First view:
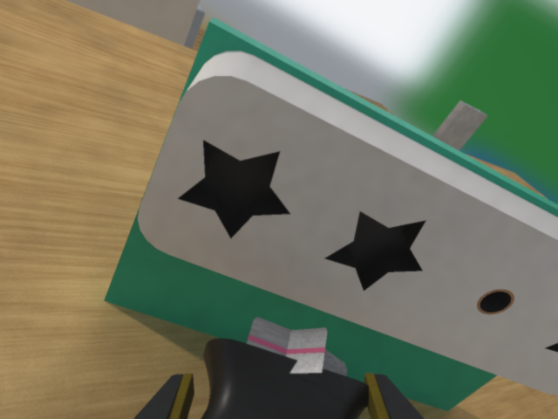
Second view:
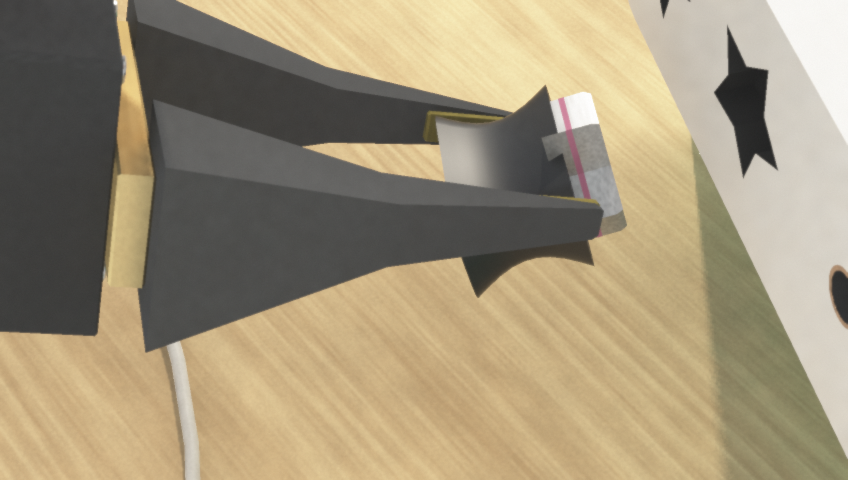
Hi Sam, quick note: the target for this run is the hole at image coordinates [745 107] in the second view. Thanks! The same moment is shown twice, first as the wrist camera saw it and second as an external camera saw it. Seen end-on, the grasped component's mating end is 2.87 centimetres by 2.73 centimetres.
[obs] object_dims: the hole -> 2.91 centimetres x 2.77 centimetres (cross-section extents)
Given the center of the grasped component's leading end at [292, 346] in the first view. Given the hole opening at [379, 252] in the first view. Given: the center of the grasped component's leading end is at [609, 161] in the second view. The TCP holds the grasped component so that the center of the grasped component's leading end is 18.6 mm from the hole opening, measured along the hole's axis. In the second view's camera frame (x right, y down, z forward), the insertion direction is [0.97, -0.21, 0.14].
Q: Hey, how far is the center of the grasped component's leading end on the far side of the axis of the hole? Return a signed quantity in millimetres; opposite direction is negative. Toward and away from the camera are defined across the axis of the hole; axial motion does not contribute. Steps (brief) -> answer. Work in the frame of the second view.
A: The second view: leading end at [609, 161], hole at [745, 107]
The first view: leading end at [292, 346], hole at [379, 252]
Let g be the gap along the axis, d the offset away from the second view's camera, and s the offset downward in the second view
s ≈ 4.6 mm
In the second view it looks 27.5 mm out along the axis: 0.94 g + 0.35 d = 27.5
In the first view it looks -28.4 mm across the axis (right is positive): -1.0 d + 0.05 s = -28.4
Solving: g = 18.6 mm, d = 28.6 mm
Answer: +28.6
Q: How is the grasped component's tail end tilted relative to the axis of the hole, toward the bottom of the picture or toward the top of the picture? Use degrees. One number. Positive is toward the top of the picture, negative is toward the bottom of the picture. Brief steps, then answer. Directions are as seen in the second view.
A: Leading end at [609, 161]
20 mm back along its center line: [511, 189]
If it were straight, that would be at [511, 182]
The difference has a component of 6.7 px toward the bottom of the picture
At about 5.12 px/mm, that's 6.7 / 5.12 = 1.3 mm
Its tail end leans asin(1.3 / 20) = 4° that way, so its leading end points toward the top of the picture
Answer: -4
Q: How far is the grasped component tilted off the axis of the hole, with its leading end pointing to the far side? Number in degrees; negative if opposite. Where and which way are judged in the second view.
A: -15
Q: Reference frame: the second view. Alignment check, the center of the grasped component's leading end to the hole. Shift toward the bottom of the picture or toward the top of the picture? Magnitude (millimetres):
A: up, 4.6 mm
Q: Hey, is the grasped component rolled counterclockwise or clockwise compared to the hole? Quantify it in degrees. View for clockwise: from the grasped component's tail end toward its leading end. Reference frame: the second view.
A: counterclockwise, 12°
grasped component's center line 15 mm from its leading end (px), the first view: [280, 405]
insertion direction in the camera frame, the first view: [0.00, -0.55, 0.83]
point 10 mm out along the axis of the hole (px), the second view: [692, 118]
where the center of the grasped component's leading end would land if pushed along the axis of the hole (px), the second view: [699, 142]
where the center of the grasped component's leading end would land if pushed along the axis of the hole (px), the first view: [290, 293]
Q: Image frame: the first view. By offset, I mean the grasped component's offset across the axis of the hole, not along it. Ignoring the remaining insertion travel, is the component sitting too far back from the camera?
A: Yes.
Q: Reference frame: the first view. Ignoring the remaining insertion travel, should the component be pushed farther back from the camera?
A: No.
